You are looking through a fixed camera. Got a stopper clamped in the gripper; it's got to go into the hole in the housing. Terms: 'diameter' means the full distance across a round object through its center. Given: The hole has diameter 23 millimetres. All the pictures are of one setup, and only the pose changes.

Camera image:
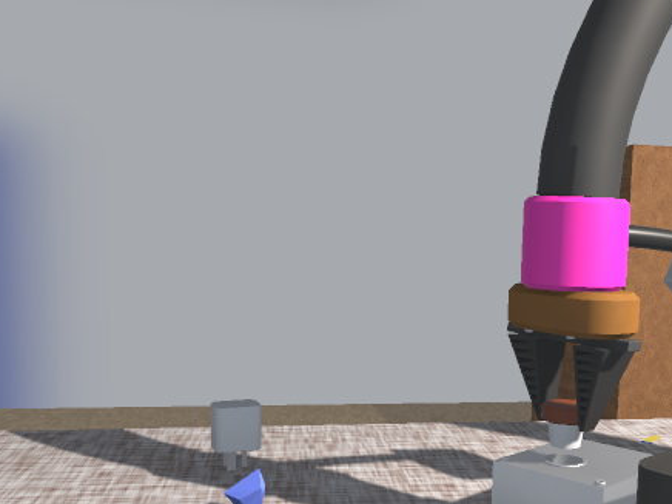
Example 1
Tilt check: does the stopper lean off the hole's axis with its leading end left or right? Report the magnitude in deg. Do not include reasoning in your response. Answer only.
0°
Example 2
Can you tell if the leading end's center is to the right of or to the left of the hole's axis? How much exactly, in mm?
0.0 mm
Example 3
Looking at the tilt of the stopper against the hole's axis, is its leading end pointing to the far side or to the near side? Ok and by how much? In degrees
0°
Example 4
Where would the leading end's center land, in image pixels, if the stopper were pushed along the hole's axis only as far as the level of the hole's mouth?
[564, 459]

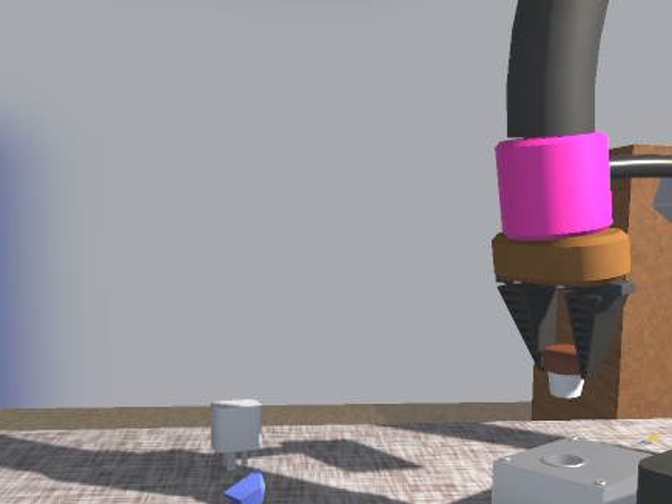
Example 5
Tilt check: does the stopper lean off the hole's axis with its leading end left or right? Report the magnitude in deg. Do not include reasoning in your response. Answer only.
Left, 1°
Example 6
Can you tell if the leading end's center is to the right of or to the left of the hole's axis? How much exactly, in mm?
Left, 1.5 mm
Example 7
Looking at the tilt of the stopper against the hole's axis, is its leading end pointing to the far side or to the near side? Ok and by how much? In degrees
Far side, 9°
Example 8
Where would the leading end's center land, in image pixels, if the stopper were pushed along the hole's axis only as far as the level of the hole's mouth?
[561, 462]

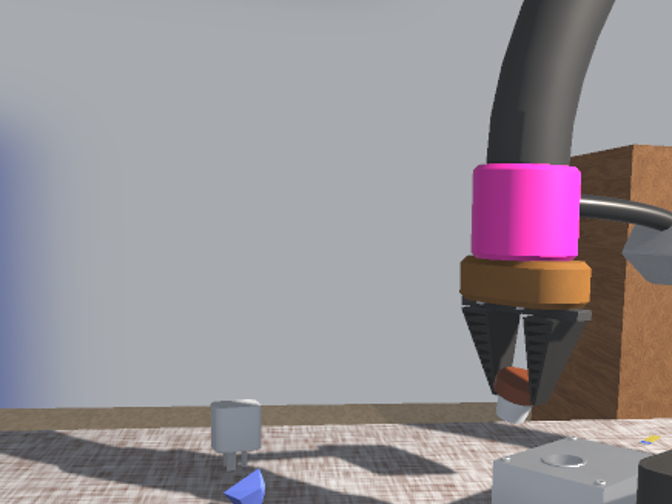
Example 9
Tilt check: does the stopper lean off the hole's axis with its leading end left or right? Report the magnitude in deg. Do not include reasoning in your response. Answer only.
Left, 15°
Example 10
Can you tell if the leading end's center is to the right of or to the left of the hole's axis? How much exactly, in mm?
Left, 34.1 mm
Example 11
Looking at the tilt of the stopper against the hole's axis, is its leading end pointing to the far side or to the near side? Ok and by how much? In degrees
Far side, 16°
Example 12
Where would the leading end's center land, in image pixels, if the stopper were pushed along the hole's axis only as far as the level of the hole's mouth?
[508, 457]

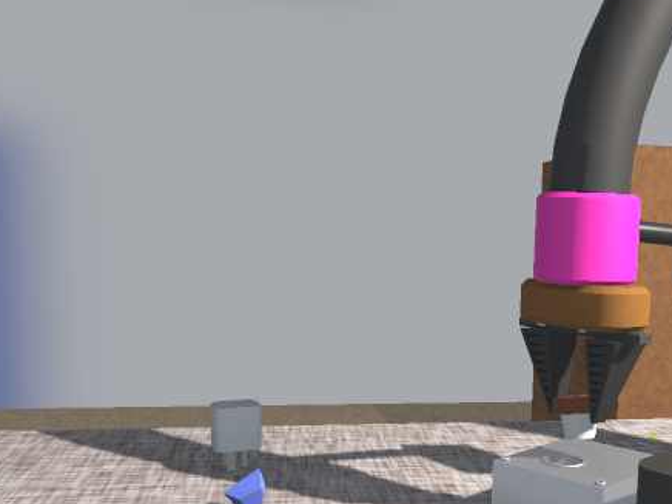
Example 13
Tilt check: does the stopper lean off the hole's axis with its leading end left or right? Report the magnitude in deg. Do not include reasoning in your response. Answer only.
Right, 6°
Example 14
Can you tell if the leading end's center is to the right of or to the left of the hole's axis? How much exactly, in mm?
Right, 9.0 mm
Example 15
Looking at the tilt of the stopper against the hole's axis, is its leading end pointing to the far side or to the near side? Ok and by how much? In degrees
Near side, 7°
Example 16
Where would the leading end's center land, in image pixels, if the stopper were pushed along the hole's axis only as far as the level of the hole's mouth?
[579, 456]

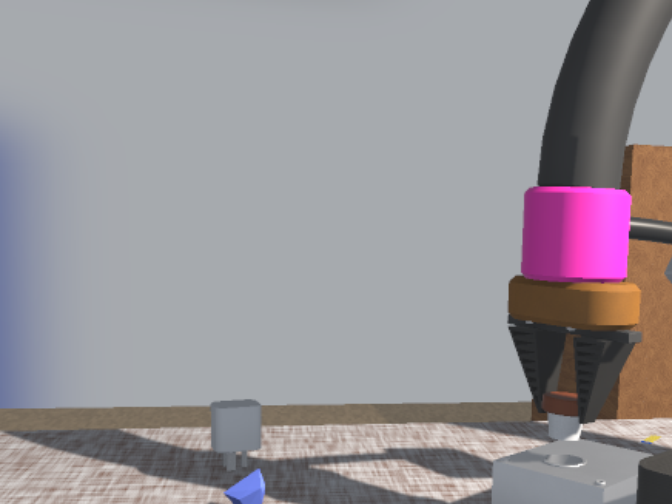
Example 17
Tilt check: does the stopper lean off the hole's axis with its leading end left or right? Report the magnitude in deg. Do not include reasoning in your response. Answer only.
Left, 4°
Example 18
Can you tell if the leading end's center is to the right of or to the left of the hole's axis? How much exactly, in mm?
Left, 1.1 mm
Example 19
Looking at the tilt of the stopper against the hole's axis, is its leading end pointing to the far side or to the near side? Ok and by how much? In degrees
Near side, 2°
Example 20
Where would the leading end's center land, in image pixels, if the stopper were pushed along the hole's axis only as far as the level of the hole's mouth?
[562, 460]

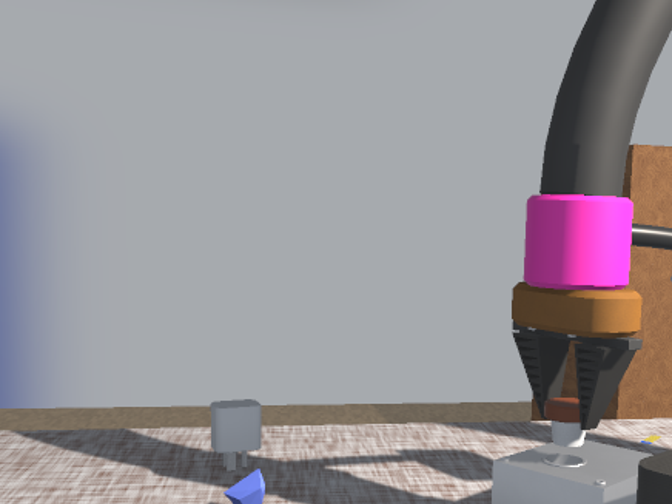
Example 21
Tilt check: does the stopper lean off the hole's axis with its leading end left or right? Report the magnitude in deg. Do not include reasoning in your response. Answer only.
0°
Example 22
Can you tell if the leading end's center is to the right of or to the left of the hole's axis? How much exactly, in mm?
Right, 1.7 mm
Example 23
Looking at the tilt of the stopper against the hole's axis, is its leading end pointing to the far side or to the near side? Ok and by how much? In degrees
0°
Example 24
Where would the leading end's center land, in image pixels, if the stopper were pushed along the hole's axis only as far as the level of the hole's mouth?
[567, 458]

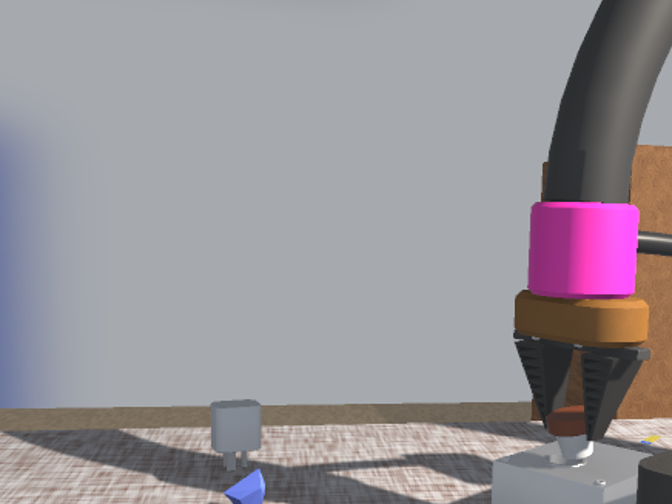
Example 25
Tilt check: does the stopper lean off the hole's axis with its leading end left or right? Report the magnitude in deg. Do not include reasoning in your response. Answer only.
Right, 11°
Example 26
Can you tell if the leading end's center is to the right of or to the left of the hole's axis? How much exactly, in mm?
Right, 7.6 mm
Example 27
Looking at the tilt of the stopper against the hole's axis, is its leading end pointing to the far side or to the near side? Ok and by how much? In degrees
Far side, 5°
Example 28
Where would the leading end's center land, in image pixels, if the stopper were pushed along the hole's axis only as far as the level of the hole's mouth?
[576, 463]
